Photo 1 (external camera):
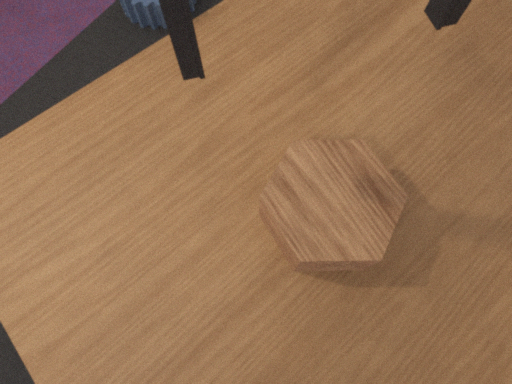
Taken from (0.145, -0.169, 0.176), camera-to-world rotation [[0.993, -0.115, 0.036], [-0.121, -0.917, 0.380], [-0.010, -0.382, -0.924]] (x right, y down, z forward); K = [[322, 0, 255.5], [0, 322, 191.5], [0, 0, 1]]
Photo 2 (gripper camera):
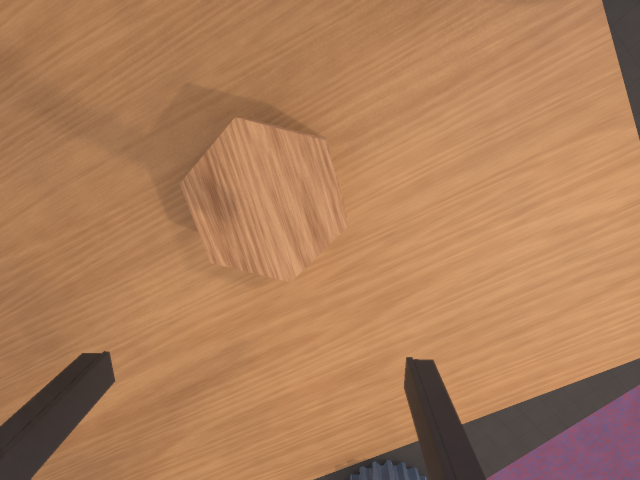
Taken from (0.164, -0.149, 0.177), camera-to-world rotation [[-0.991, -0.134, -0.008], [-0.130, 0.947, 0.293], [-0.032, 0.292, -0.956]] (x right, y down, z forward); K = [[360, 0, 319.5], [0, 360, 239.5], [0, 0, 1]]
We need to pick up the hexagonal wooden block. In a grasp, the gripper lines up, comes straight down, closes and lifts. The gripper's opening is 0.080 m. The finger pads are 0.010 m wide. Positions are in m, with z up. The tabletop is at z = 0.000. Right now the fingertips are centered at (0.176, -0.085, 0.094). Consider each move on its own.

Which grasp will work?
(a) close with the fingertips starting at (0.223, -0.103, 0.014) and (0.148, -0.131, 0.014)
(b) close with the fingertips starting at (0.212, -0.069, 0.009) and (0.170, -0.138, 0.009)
(a)
